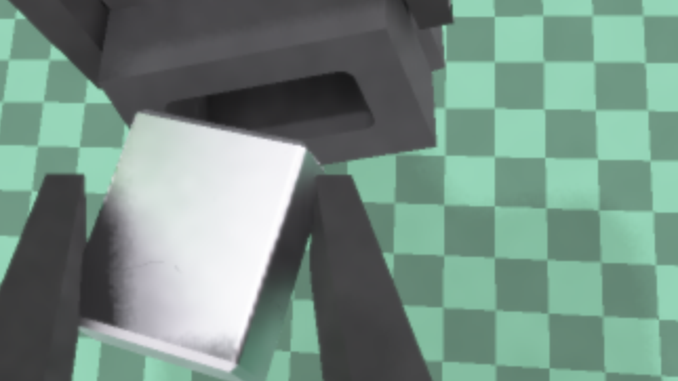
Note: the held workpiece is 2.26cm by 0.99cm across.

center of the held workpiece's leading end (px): (233, 138)
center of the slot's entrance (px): (269, 115)
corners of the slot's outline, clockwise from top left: (160, 103), (350, 69), (378, 127), (195, 157)
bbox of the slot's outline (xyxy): [160, 69, 378, 157]
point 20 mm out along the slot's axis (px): (262, 258)
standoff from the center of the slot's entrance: 6 mm
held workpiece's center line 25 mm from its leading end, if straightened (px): (218, 332)
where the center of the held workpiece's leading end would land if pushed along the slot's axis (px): (235, 99)

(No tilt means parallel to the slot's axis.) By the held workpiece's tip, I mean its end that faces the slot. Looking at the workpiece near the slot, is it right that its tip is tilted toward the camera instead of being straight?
Yes

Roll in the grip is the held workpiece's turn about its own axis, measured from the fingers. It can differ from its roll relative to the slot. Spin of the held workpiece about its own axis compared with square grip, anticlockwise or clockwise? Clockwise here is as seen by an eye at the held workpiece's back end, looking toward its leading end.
anticlockwise

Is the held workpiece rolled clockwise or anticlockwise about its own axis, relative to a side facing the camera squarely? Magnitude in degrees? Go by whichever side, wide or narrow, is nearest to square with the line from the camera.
anticlockwise, 26°

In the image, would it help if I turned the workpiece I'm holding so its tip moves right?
No

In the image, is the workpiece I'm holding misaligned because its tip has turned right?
Yes

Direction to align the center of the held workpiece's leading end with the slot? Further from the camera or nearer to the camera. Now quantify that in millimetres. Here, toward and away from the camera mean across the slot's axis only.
further, 3 mm
